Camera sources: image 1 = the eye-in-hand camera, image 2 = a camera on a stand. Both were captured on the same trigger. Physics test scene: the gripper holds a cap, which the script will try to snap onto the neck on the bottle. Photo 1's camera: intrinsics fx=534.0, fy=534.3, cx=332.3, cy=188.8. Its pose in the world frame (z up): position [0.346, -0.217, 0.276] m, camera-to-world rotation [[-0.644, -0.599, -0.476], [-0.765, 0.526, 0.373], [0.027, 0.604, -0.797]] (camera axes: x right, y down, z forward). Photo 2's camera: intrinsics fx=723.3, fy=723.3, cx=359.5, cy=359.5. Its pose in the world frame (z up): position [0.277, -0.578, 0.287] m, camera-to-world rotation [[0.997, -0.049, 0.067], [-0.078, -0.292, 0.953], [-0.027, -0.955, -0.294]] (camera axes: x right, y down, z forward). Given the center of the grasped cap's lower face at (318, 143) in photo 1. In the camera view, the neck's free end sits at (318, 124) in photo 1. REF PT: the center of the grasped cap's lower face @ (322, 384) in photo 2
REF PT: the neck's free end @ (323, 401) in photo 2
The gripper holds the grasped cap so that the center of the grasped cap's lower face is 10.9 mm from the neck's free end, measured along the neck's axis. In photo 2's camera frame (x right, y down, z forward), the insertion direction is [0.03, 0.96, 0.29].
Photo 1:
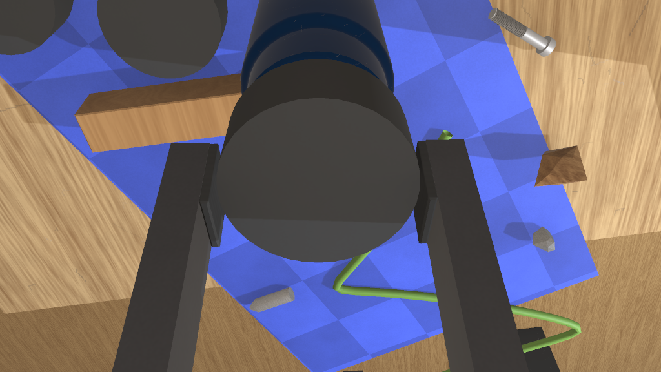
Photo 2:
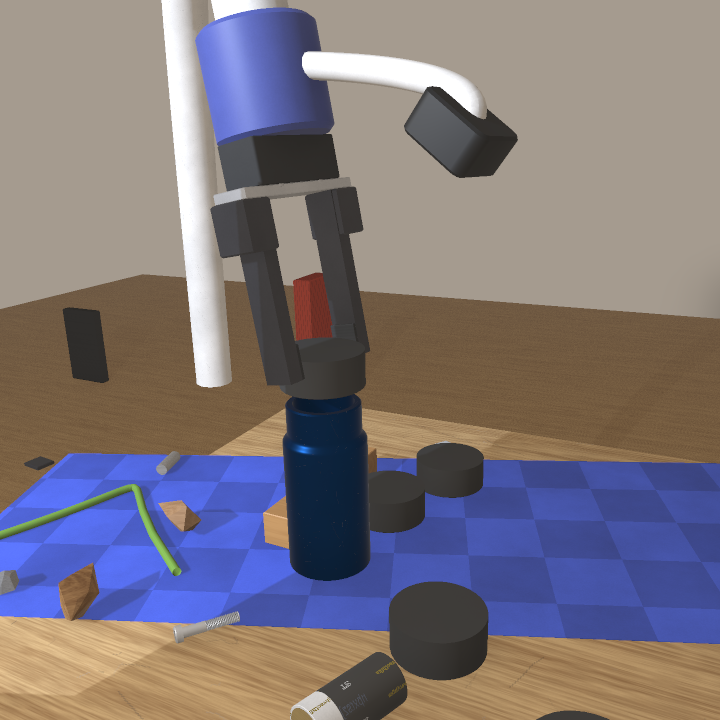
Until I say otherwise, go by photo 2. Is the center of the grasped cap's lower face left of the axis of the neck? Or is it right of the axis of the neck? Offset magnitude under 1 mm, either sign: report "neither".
neither

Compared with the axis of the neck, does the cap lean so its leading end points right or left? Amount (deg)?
0.3° left
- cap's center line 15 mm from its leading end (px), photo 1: (318, 172)
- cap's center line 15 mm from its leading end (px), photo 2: (321, 361)
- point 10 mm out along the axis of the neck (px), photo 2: (322, 386)
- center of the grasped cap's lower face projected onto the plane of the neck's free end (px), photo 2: (323, 401)
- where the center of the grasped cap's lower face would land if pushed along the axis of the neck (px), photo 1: (318, 124)
